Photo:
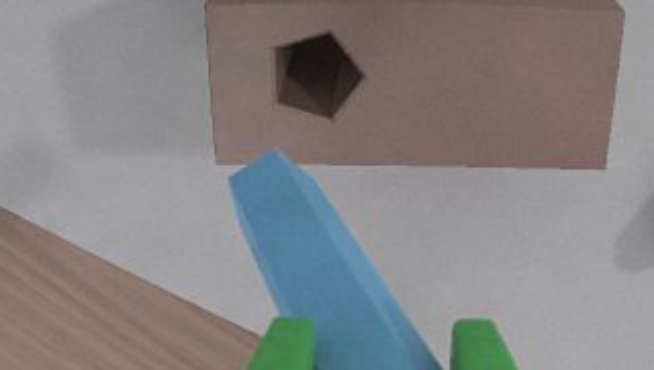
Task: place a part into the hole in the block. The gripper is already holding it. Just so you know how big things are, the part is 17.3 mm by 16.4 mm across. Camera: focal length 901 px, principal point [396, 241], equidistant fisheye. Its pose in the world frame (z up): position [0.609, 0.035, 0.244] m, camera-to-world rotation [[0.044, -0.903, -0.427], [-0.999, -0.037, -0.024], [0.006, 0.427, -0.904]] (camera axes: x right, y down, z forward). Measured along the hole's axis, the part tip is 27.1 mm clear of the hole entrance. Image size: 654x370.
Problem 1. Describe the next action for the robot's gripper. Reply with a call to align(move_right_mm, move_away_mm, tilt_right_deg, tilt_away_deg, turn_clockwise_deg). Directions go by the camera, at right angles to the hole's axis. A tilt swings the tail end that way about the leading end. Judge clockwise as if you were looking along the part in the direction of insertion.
align(3.9, -14.3, -18, 8, 9)
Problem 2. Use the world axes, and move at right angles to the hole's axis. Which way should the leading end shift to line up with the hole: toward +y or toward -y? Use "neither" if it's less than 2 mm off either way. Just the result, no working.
-y
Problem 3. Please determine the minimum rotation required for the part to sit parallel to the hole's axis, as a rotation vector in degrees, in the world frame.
[-19, -3, -2]
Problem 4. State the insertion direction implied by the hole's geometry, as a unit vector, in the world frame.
[0.10, 0.00, -0.99]
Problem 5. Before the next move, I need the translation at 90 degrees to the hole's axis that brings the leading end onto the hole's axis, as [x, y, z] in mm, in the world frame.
[13.1, -7.0, 1.3]
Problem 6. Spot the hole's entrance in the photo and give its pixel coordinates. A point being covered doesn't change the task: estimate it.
[314, 78]
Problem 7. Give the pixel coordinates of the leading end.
[268, 189]
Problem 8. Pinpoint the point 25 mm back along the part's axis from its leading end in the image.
[300, 247]
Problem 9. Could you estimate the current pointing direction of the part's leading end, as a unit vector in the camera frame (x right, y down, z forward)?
[-0.34, -0.45, 0.83]
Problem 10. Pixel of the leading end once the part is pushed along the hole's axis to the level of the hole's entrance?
[283, 132]
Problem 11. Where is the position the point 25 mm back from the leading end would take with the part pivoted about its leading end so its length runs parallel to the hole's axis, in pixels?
[251, 257]
